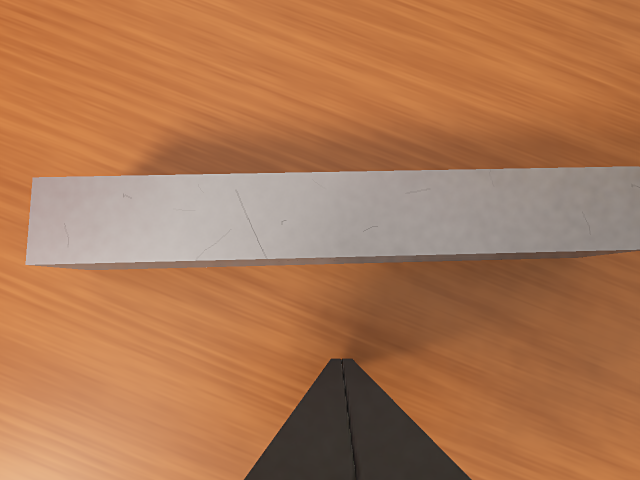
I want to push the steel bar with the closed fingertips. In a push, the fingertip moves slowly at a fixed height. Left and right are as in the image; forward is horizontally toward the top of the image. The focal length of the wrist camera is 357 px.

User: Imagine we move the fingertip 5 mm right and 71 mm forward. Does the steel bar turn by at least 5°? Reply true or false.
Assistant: true
